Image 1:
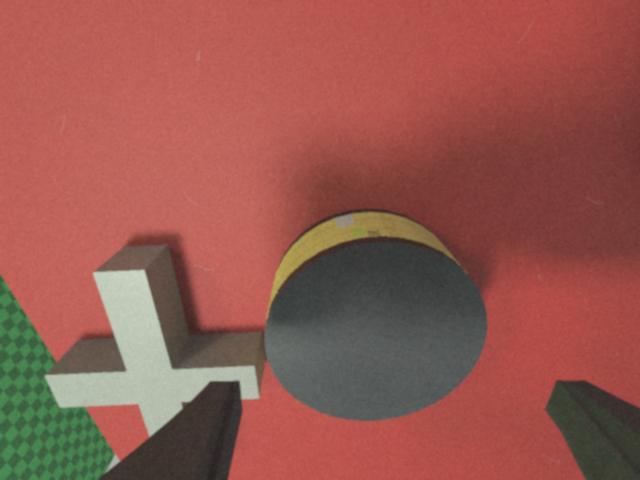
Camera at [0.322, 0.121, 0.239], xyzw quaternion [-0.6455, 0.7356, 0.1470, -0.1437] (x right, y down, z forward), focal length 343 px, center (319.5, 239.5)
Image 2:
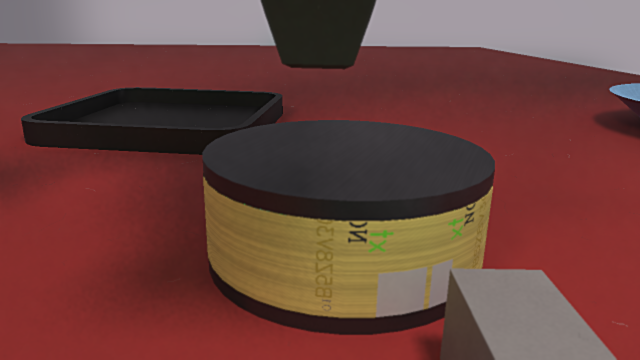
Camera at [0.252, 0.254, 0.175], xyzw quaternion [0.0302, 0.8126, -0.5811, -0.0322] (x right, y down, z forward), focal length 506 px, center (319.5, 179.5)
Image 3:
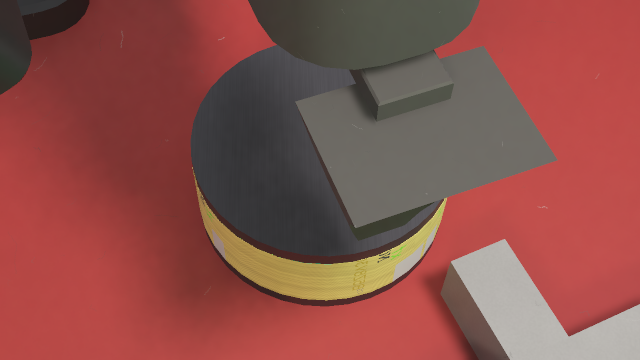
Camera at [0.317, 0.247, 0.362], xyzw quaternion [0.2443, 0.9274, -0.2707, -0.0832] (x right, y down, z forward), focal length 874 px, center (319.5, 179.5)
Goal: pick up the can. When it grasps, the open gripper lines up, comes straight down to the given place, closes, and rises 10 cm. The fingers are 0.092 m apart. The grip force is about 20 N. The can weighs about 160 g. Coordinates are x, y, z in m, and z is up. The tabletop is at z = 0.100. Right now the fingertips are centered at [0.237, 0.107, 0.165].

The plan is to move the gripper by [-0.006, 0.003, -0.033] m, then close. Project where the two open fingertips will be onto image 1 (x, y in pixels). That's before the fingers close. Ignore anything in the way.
[253, 337] and [486, 337]

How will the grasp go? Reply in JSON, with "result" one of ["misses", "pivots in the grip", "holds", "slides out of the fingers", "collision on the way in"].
{"result": "holds"}
